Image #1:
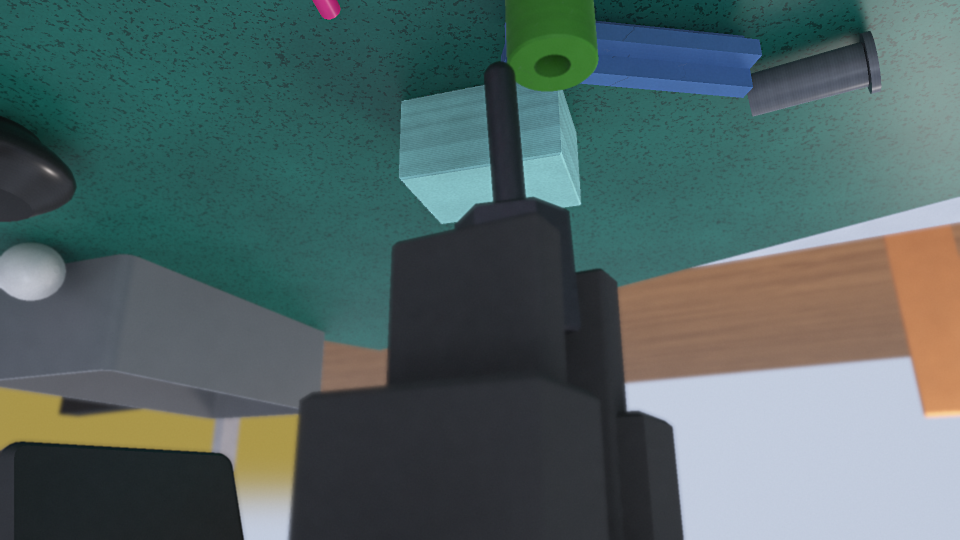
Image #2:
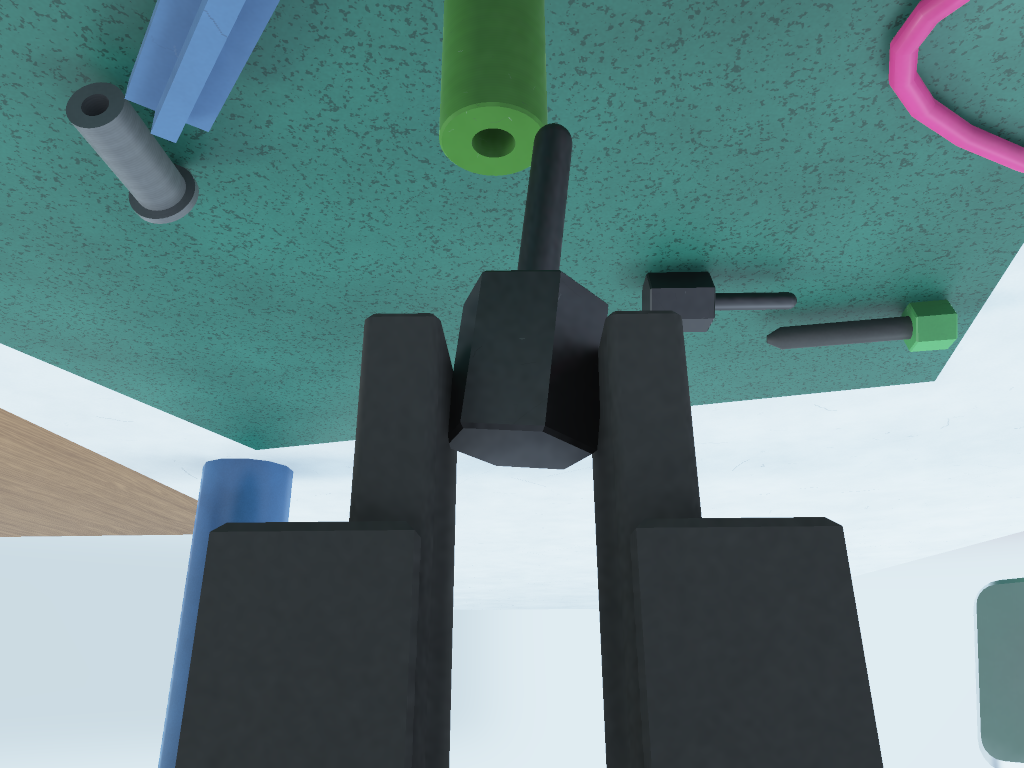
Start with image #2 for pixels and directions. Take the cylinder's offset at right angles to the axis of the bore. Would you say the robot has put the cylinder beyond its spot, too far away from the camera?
No

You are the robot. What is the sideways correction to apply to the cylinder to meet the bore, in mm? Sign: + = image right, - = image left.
-8.8 mm

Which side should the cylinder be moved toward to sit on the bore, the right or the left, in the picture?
left

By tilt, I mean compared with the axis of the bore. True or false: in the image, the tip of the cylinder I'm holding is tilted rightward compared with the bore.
True

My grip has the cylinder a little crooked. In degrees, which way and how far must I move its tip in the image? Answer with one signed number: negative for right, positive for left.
6.8°
